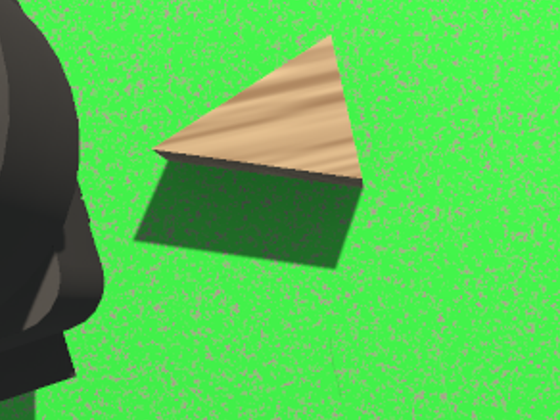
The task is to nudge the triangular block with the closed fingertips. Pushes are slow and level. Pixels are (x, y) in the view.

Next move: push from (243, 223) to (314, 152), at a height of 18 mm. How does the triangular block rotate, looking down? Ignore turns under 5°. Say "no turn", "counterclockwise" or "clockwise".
counterclockwise
